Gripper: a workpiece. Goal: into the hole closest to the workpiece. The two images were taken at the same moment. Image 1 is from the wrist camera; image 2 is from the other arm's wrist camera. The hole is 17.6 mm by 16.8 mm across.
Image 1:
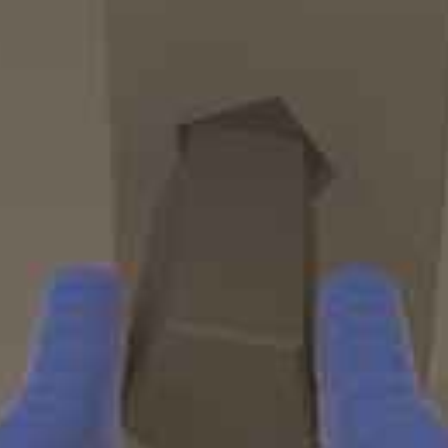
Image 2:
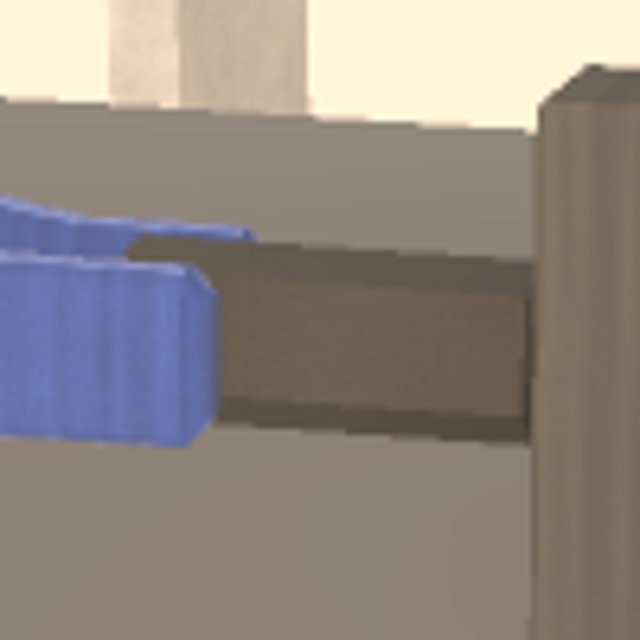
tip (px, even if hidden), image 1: [240, 193]
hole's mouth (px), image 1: [249, 172]
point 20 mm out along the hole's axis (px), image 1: [250, 267]
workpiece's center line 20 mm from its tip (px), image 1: [231, 289]
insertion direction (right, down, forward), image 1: [0.01, -0.47, 0.88]
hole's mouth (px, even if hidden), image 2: [559, 340]
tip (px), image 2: [542, 355]
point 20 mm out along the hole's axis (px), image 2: [343, 331]
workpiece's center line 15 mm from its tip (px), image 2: [382, 344]
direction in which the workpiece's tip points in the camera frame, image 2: [1.00, 0.07, -0.05]
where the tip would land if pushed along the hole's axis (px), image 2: [560, 356]
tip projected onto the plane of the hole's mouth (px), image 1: [240, 186]
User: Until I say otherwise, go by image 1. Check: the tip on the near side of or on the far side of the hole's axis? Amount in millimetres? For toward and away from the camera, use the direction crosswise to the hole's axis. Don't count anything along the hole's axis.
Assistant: far side, 1.6 mm
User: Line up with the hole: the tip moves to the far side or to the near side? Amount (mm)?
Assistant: near side, 1.6 mm
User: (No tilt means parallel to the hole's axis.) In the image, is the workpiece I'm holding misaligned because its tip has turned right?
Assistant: Yes
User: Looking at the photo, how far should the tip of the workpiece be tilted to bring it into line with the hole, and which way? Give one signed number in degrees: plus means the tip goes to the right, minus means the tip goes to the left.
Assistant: -2.4°
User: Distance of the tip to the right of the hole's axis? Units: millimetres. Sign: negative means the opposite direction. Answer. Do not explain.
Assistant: -1.0
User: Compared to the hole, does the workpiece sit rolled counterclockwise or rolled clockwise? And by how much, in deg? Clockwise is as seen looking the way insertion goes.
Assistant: clockwise, 26.6 degrees
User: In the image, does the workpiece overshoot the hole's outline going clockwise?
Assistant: Yes.
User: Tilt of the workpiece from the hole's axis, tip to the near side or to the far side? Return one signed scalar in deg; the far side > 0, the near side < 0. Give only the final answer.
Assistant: +0.9
